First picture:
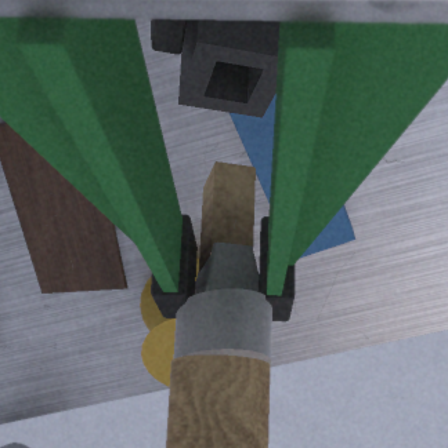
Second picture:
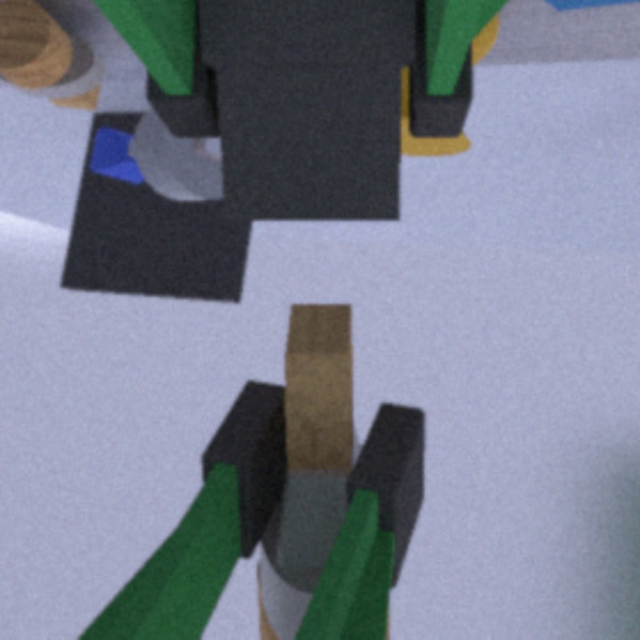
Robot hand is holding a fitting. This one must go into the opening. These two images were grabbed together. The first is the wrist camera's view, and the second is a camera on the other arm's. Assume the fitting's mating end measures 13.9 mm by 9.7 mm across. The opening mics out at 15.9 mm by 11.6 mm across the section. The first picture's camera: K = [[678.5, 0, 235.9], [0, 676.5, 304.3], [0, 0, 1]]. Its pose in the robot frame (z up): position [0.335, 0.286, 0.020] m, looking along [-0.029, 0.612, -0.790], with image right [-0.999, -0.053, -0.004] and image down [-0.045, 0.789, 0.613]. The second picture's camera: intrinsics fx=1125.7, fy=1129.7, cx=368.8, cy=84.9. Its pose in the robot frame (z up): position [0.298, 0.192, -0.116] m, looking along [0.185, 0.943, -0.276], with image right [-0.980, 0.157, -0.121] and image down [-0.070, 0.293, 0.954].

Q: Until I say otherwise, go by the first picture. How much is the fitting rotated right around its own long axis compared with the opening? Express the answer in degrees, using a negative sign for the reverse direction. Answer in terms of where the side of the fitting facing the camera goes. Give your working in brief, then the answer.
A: Across its tip, its midline runs from (209, 173) to (247, 178)
Matched to the opening, that would run from (209, 173) to (247, 178)
So it's rolled about 0°
Final answer: 0
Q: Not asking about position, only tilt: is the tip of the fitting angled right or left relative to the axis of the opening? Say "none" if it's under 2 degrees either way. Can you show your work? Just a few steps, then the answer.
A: Tip at (228, 176)
50 mm back along its center line: (219, 383)
If it were straight, that would be at (219, 383)
The difference has a component of 0.0 px right
At about 4.53 px/mm, that's 0.0 / 4.53 = 0.0 mm
Its tail end leans asin(0.0 / 50) = 0° that way
Final answer: none
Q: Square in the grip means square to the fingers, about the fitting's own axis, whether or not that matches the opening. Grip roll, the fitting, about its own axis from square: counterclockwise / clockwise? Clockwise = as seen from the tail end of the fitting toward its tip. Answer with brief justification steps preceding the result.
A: Across its tip, its midline runs from (209, 173) to (247, 178)
Square in the fingers, that would run from (209, 175) to (247, 176)
So it's rolled about 15° clockwise
Final answer: clockwise
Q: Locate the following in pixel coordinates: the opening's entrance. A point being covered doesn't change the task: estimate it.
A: (232, 83)
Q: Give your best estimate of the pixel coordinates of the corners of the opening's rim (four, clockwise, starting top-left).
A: (216, 60), (264, 69), (247, 103), (203, 96)
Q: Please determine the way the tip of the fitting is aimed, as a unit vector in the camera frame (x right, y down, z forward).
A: [0.04, -0.97, 0.25]
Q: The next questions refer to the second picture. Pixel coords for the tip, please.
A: (319, 327)
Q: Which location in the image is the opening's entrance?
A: (316, 176)
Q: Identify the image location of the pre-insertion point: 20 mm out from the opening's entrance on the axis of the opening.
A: (319, 298)
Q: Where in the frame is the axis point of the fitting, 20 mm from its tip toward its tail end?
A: (321, 437)
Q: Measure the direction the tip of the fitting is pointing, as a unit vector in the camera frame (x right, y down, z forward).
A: [0.00, -0.93, -0.36]
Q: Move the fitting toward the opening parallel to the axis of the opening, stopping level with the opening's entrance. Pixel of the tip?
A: (316, 175)
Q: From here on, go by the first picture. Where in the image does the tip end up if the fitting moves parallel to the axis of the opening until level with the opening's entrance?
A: (232, 83)
